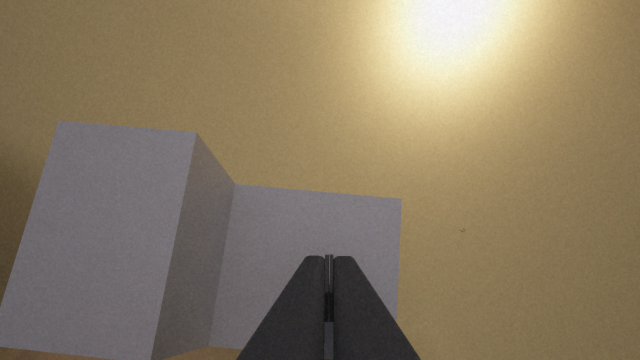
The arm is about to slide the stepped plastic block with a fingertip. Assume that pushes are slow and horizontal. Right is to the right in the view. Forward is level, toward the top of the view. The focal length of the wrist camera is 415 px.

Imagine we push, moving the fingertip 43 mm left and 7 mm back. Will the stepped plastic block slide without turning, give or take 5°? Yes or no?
No

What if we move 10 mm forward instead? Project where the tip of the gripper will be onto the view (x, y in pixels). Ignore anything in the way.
(328, 236)

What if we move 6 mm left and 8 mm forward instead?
(309, 244)

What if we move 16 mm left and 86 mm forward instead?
(286, 37)

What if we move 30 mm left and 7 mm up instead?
(229, 266)

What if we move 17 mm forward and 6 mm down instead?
(328, 221)
